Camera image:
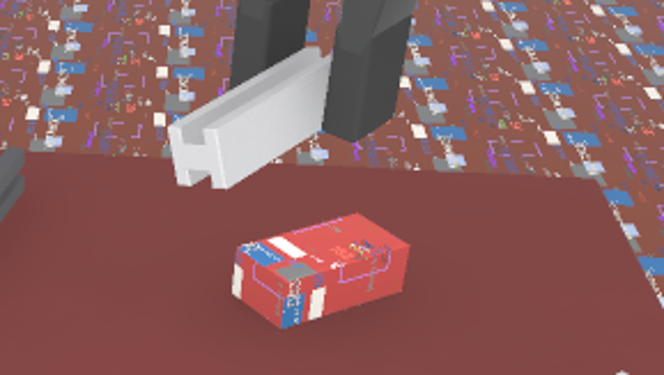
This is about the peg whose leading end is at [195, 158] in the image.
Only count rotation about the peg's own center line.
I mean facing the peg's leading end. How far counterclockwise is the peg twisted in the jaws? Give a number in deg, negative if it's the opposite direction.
17.6
